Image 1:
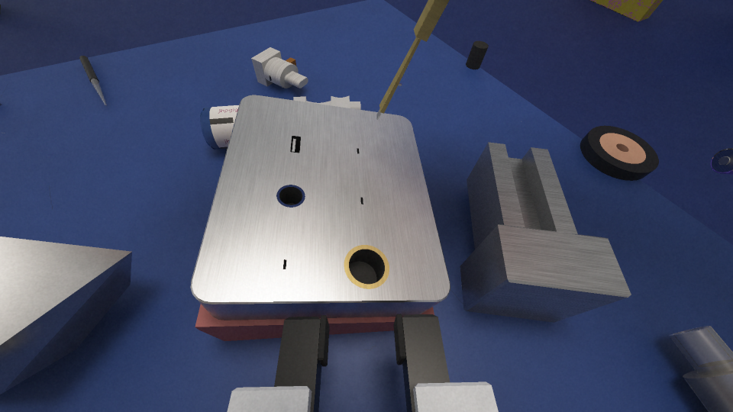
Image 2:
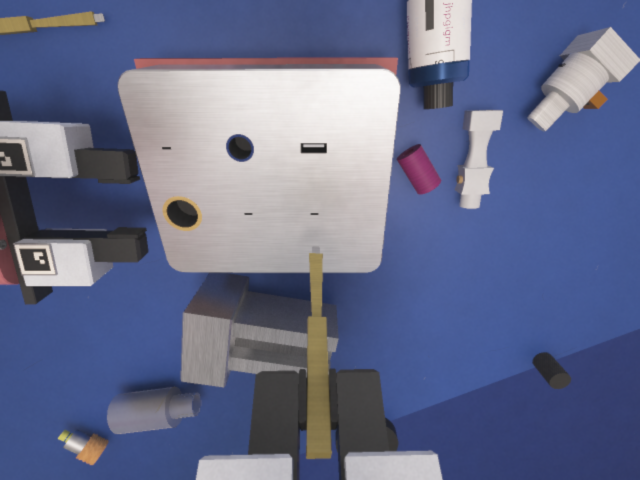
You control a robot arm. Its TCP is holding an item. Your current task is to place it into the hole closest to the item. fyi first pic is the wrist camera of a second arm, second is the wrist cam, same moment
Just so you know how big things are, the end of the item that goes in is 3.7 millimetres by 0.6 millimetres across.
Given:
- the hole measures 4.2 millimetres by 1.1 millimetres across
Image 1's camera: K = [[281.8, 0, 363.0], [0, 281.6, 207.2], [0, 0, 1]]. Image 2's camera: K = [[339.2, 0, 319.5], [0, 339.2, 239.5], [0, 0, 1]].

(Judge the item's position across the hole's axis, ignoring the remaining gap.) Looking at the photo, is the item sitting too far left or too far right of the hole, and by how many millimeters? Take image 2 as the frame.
Too far right, 1.2 mm
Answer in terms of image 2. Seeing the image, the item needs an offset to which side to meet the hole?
The left
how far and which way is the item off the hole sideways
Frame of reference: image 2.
1.2 mm right
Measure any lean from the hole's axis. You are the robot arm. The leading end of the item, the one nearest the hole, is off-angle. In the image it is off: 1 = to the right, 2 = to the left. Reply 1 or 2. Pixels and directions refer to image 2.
2
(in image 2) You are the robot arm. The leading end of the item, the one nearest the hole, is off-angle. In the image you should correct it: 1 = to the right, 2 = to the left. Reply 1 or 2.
1
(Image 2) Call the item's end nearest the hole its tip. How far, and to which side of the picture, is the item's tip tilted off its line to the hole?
2° to the left
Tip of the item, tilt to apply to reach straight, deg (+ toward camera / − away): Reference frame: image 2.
-10°
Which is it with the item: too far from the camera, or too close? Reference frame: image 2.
Too far from the camera, 5.1 mm.
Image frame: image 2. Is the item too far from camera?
Yes
